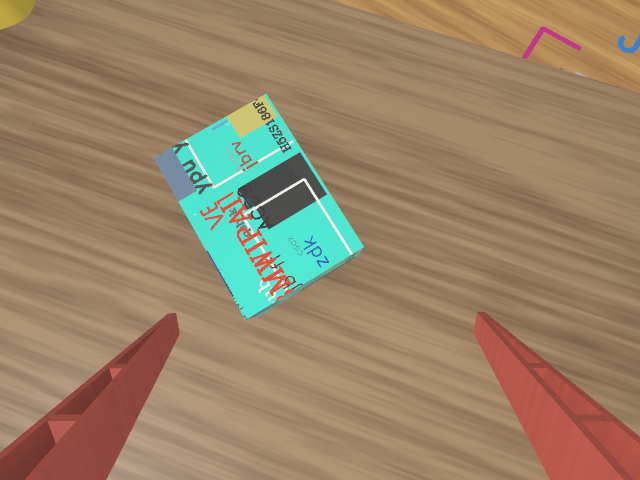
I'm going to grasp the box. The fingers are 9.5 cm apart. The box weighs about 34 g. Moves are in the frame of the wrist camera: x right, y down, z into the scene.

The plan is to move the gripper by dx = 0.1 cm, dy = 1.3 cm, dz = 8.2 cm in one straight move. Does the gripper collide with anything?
Yes.

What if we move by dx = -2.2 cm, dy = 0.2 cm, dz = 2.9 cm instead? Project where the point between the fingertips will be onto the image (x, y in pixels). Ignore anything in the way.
(269, 310)

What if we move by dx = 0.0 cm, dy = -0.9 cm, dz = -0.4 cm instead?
(325, 296)

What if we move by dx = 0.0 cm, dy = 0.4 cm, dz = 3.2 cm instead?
(324, 314)

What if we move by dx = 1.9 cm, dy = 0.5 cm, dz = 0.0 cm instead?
(384, 337)
